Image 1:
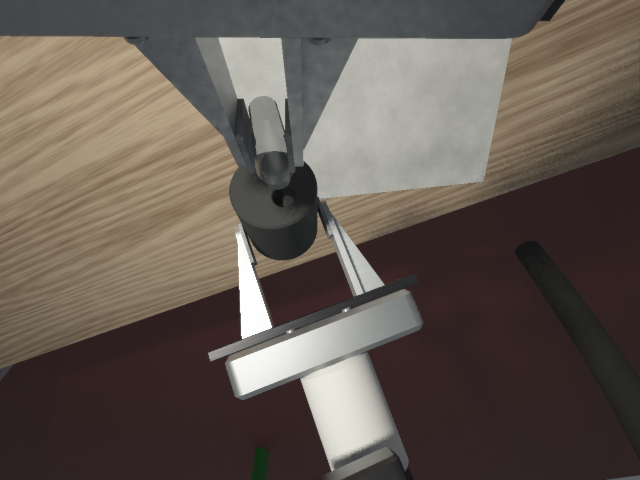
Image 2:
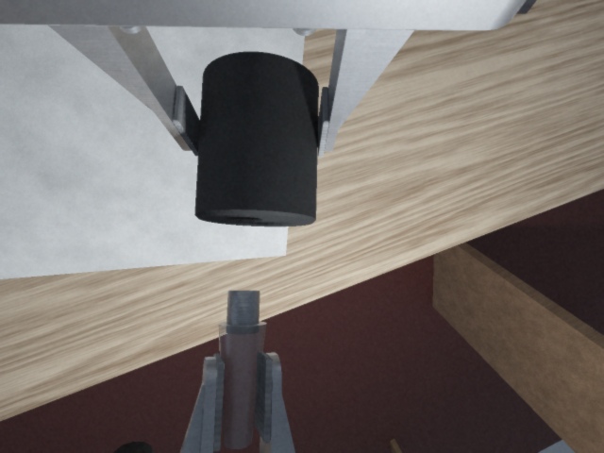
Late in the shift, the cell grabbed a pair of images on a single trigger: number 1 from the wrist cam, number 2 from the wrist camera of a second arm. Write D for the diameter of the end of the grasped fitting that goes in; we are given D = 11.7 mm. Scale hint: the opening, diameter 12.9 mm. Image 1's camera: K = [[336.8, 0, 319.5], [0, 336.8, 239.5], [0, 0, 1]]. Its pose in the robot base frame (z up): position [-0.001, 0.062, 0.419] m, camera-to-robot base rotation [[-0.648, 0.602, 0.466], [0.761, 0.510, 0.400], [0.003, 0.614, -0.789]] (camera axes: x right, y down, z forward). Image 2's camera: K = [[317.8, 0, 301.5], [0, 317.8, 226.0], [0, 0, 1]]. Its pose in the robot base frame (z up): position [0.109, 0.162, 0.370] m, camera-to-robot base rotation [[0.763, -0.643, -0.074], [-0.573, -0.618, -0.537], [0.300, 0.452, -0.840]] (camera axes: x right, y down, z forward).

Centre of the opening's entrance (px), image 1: (283, 195)
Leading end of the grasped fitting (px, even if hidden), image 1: (278, 178)
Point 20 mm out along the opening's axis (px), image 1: (279, 176)
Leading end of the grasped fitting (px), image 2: (244, 290)
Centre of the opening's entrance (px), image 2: (244, 219)
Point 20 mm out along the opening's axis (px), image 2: (242, 270)
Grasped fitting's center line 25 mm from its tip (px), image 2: (241, 361)
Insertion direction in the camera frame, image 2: [0.02, -1.00, 0.10]
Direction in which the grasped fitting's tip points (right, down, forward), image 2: [0.01, -0.98, 0.18]
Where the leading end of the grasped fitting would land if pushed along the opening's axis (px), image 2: (247, 217)
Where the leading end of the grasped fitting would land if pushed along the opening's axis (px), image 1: (283, 204)

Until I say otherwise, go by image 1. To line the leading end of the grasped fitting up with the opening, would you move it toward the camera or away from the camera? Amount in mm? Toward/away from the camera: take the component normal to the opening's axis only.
5.2 mm away

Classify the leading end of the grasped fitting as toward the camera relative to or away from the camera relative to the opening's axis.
Toward

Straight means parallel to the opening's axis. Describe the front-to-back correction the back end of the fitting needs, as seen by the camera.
Leaning away from the camera
